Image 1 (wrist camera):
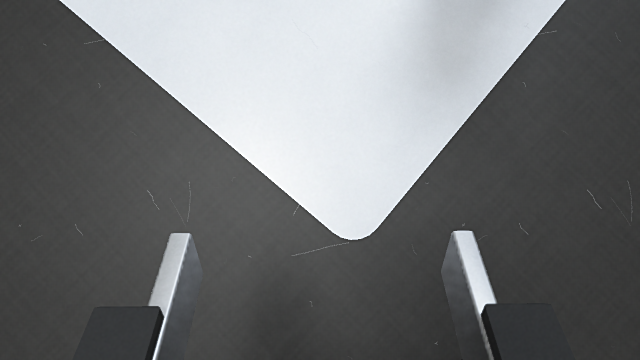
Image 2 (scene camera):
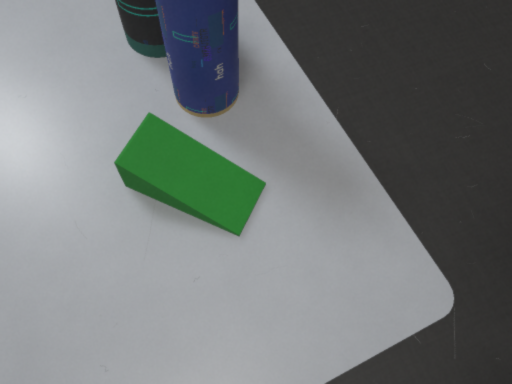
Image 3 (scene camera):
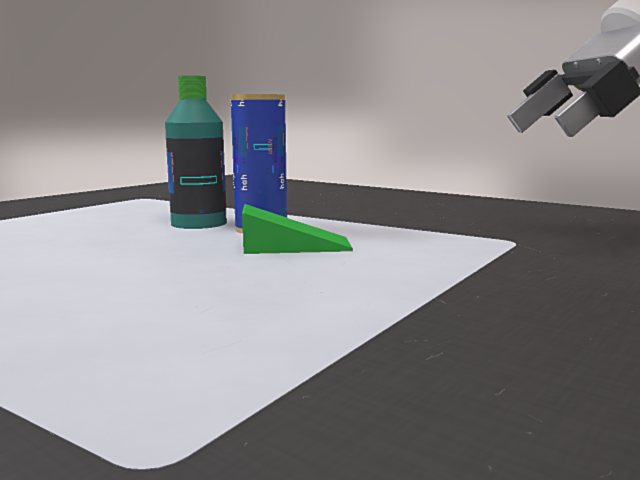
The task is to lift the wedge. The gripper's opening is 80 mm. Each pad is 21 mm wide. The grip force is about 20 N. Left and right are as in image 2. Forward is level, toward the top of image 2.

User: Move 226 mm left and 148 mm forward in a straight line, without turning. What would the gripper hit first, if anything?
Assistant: The can
